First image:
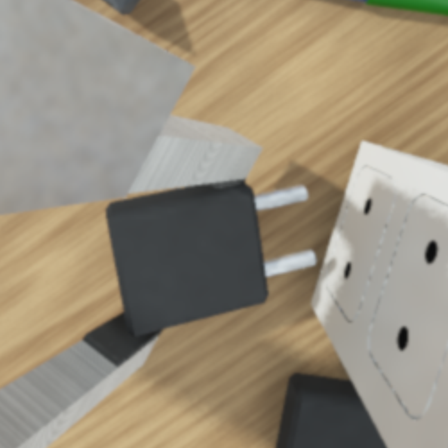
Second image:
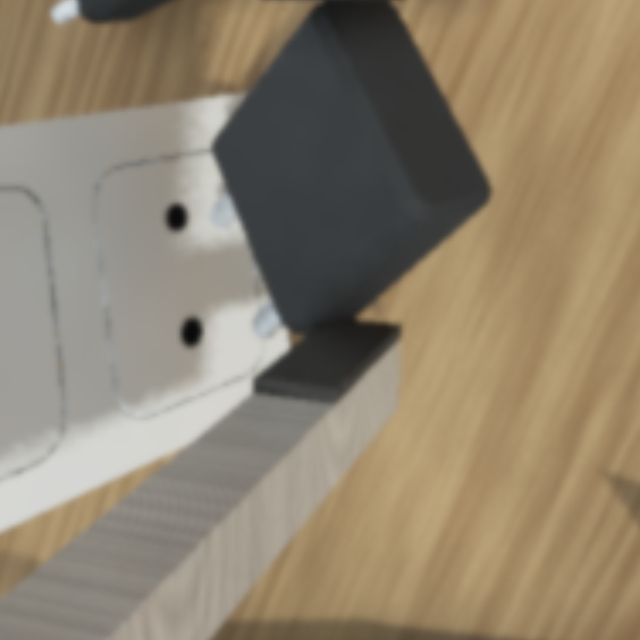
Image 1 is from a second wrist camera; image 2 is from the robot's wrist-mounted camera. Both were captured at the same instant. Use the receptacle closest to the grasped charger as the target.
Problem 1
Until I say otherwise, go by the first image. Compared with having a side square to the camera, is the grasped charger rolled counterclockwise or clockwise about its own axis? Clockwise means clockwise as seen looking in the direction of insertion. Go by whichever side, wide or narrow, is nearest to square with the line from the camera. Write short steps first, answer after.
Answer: Across its tip, its midline runs from (304, 184) to (314, 263)
Square to the camera, that would run from (298, 184) to (320, 266)
So it's rolled about 21° clockwise
Final answer: clockwise
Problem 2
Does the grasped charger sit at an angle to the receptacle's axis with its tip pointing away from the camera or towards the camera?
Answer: away
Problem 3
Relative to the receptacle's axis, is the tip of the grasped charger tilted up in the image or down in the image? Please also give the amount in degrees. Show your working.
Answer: Tip at (309, 224)
50 mm back along its center line: (130, 266)
If it were straight, that would be at (135, 176)
The difference has a component of 86.7 px down in the image
At about 3.83 px/mm, that's 86.7 / 3.83 = 22.6 mm
Its back end leans asin(22.6 / 50) = 27° that way, so its tip points up in the image
Final answer: 27 degrees up
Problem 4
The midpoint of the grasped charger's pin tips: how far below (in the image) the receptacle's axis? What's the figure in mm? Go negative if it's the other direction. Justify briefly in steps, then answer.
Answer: Tip at (309, 224), receptacle at (357, 238)
Gap along the axis ≈ 14.3 mm
Pushed straight in, it lands at (357, 238)
Its miss has a component of 0.2 px up in the image
Scale that way ≈ 3.6 px/mm
Offset = 0.2 / 3.6 = 0.1 mm
Final answer: -0.1
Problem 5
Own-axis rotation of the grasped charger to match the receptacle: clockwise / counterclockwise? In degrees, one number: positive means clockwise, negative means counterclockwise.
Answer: -1
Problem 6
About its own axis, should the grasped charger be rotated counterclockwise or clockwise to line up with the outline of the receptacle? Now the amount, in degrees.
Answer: 1 degree counterclockwise
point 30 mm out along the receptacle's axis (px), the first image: (255, 210)
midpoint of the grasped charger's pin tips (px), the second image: (240, 271)
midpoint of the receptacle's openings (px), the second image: (184, 274)
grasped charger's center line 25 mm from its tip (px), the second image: (308, 198)
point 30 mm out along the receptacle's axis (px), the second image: (309, 267)
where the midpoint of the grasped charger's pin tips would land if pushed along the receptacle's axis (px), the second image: (184, 274)
